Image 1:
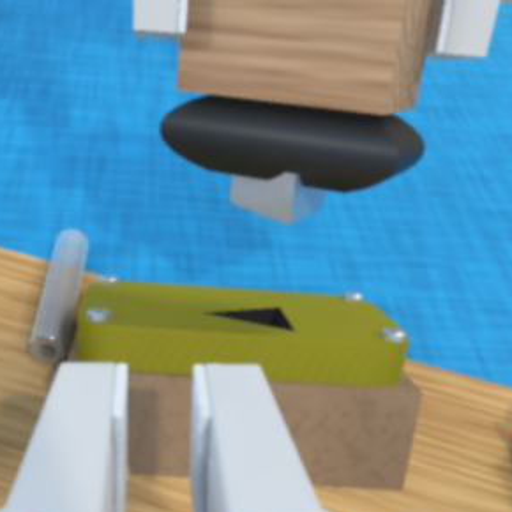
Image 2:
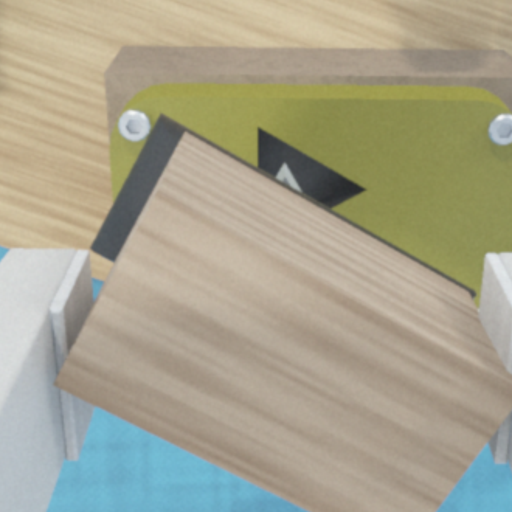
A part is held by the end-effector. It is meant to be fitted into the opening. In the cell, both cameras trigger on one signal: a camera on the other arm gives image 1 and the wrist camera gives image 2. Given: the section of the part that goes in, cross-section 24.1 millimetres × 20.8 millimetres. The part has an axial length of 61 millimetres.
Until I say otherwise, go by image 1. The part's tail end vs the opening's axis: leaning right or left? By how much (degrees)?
Right, 1°

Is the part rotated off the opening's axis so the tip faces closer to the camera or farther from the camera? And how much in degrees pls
Farther, 6°

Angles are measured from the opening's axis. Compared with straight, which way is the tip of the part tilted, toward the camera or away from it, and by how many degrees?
Away from the camera, 6°

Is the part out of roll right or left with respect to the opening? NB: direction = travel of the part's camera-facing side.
Left

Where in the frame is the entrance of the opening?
(258, 316)

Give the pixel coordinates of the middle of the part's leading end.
(280, 212)

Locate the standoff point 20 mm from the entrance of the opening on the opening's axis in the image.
(268, 238)

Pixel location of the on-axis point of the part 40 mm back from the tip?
(305, 32)

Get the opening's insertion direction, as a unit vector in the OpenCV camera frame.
[-0.07, 0.93, 0.37]

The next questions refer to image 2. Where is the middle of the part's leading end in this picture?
(284, 238)

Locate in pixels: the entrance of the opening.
(294, 189)

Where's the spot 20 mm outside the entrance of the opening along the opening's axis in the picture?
(296, 226)

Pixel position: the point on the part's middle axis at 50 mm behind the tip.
(287, 351)

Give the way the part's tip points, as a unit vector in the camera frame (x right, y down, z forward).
[-0.01, -0.37, 0.93]

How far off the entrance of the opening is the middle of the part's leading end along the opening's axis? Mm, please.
27 mm

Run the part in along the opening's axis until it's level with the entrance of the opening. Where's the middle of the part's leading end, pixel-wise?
(283, 187)

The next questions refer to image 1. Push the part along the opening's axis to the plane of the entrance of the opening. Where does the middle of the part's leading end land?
(267, 317)

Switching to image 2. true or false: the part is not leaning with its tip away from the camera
false

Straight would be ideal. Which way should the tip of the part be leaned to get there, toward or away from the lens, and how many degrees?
Toward the lens, 6°
